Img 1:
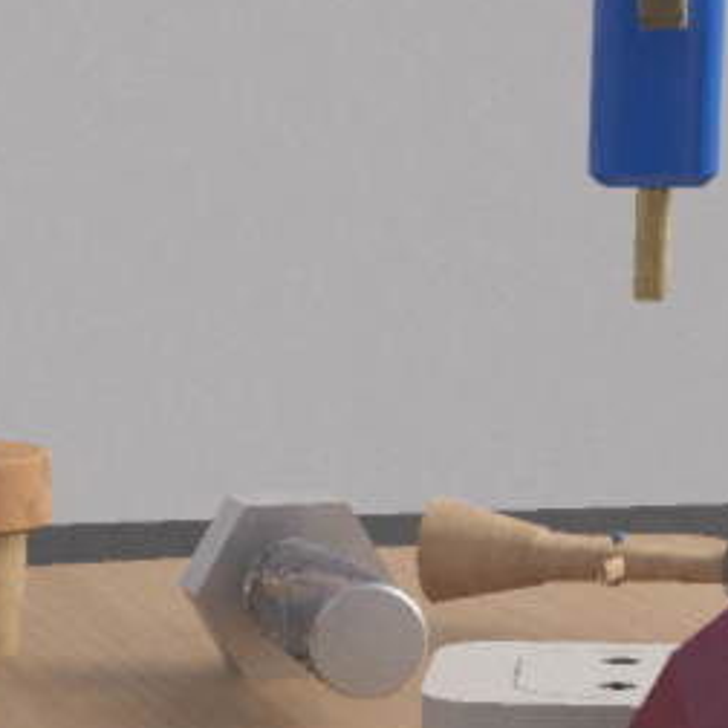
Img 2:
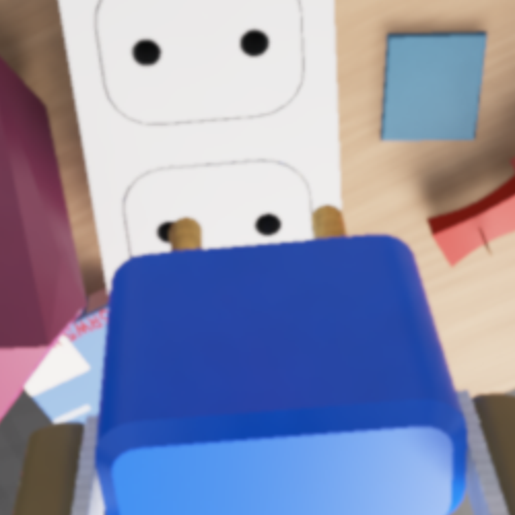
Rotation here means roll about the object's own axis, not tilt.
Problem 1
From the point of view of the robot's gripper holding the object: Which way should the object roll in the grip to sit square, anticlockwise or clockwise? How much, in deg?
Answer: 0.0 degrees
